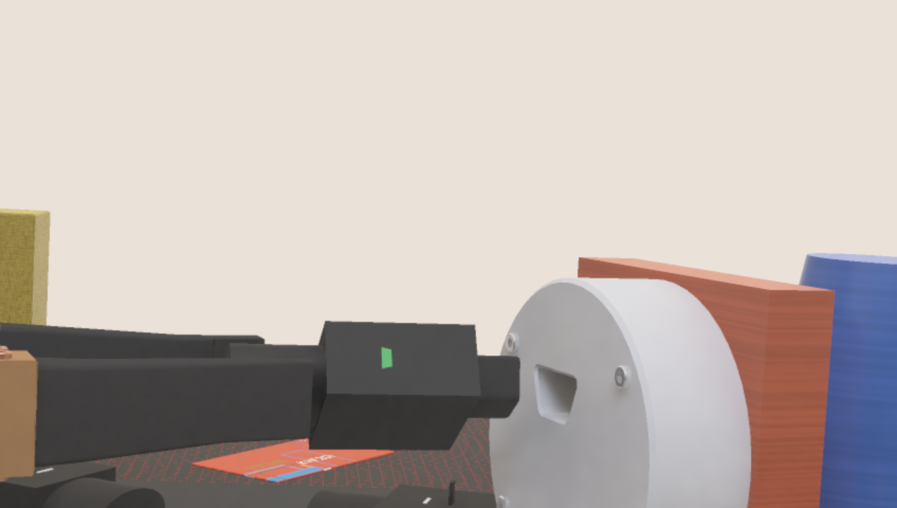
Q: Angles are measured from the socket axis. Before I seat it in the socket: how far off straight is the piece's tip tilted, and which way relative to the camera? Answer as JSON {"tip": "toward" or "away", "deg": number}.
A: {"tip": "toward", "deg": 12.4}
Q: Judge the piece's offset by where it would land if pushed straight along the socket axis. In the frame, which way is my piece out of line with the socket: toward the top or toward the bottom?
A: top
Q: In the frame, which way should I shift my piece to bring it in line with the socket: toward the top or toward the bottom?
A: bottom
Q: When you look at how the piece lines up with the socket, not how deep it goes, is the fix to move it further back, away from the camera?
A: No
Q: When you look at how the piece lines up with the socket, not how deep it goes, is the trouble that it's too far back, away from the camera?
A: Yes
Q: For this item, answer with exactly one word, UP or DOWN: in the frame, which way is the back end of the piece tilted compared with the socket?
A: UP
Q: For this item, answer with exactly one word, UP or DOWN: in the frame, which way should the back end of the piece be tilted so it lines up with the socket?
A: DOWN
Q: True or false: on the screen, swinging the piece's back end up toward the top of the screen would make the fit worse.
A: True
